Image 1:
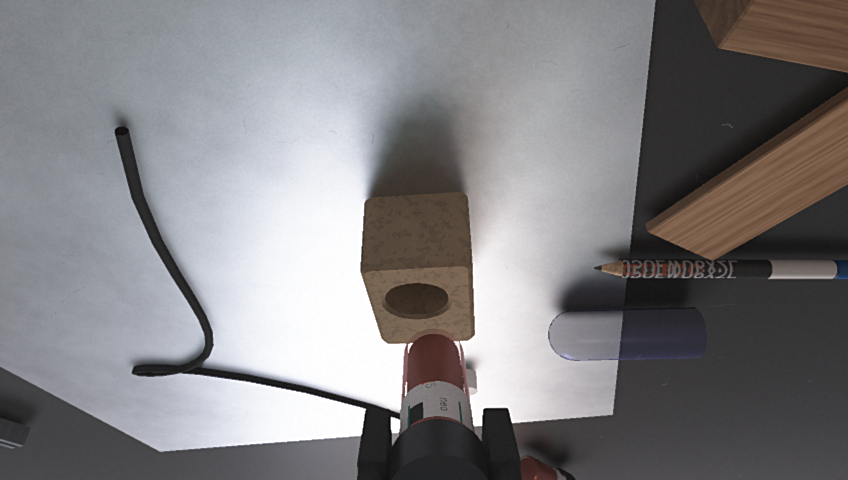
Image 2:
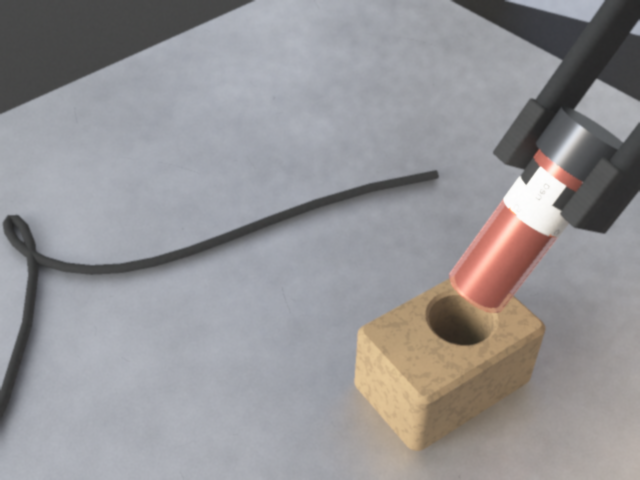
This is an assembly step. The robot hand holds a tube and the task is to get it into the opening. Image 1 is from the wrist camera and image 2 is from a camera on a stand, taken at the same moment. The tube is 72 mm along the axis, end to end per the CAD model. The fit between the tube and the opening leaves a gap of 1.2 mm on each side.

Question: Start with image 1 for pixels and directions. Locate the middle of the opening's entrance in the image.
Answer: (416, 302)
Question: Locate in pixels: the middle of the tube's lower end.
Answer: (433, 354)
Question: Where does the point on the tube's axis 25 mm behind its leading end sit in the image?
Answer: (435, 392)
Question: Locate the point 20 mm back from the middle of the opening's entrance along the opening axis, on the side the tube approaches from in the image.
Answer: (416, 348)
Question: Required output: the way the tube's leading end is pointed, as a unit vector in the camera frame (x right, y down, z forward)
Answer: [0.00, -0.33, 0.94]
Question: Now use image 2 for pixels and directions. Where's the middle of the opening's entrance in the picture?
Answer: (461, 317)
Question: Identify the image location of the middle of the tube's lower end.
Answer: (474, 293)
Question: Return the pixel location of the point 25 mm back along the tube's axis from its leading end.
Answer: (514, 240)
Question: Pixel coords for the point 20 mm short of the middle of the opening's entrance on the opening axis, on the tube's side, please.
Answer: (468, 282)
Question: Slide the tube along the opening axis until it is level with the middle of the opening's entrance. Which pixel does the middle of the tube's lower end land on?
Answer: (466, 330)
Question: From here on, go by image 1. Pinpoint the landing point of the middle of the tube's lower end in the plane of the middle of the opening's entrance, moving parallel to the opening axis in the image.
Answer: (432, 304)
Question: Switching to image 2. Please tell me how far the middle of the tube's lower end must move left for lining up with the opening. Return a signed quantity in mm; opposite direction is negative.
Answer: 2.8
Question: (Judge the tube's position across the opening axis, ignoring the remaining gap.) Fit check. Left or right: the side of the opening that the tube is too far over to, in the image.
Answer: Right
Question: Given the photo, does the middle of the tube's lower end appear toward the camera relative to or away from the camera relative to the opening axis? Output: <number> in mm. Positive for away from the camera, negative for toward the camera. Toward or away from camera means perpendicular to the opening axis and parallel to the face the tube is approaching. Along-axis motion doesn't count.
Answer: -6.0
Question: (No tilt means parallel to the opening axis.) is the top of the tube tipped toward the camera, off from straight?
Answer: no
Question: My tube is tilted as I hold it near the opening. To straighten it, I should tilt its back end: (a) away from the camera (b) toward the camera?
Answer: b
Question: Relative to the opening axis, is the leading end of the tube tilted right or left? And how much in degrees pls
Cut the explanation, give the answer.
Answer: Left, 23.1°
